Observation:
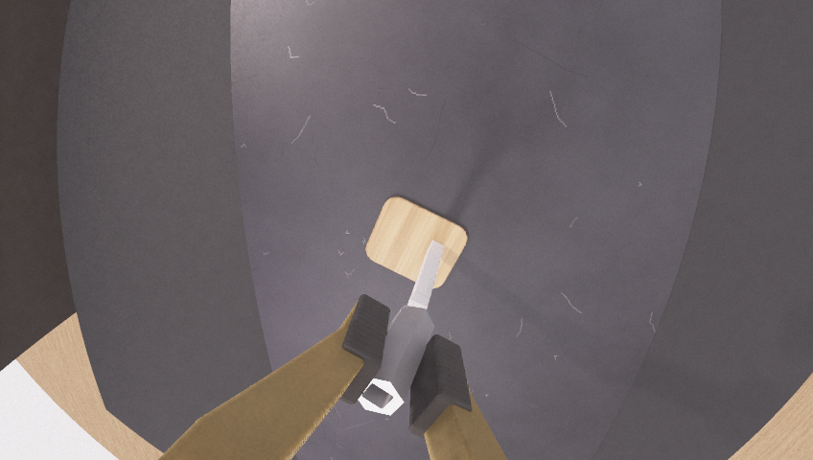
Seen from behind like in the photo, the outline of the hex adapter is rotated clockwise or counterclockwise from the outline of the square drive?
clockwise

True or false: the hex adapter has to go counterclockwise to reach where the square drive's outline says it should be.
True.

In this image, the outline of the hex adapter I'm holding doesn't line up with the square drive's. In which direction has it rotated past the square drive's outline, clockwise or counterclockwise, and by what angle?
Clockwise, 7°.

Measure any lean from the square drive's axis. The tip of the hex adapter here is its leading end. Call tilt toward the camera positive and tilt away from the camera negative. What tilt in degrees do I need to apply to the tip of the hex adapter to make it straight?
+2°

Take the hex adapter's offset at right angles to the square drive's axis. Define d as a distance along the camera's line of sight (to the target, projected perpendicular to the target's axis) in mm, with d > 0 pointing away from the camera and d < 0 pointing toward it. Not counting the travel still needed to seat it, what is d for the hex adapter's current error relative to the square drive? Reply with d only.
-1.1

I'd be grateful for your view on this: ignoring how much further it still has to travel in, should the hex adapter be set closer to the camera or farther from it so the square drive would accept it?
farther

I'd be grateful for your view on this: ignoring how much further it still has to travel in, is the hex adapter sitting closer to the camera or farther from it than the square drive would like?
closer

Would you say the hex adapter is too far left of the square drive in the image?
No

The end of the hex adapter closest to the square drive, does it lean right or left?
It leans right.

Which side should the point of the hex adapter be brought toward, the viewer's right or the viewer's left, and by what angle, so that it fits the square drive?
The viewer's left, 5°

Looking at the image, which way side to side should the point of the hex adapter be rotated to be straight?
Left
